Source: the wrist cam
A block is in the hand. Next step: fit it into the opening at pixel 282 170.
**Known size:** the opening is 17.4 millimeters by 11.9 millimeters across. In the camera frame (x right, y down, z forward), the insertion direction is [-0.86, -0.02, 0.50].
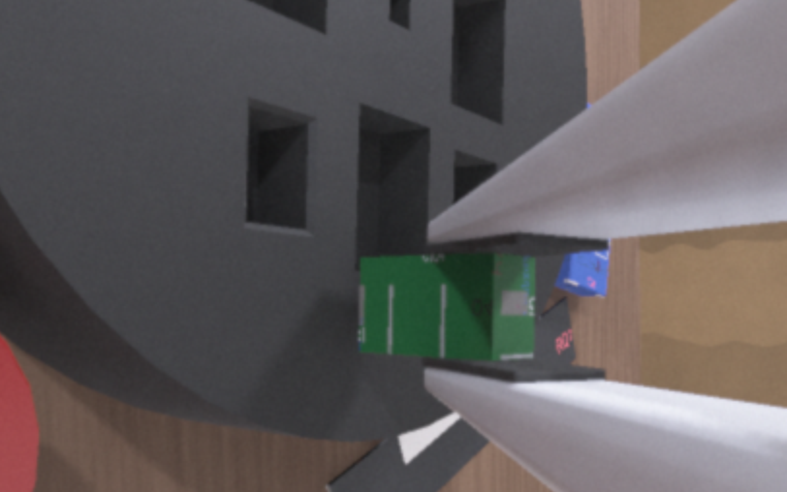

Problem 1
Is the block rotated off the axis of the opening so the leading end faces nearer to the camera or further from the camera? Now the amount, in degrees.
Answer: 6° further
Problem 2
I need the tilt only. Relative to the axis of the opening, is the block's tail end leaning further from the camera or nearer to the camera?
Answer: nearer
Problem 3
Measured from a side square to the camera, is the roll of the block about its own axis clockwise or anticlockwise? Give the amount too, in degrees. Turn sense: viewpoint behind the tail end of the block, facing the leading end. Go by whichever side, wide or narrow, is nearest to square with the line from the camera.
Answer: 0°
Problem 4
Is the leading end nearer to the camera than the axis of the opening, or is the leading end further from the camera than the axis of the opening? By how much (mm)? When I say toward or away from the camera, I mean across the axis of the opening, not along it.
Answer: 17 mm further
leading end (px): (382, 305)
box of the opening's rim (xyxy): [249, 105, 313, 230]
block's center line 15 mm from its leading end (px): (446, 306)
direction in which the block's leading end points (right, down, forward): [-0.81, -0.01, 0.59]
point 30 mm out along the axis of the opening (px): (438, 154)
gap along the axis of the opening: 4 mm
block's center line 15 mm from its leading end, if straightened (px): (452, 307)
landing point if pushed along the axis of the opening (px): (364, 304)
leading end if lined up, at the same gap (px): (301, 168)
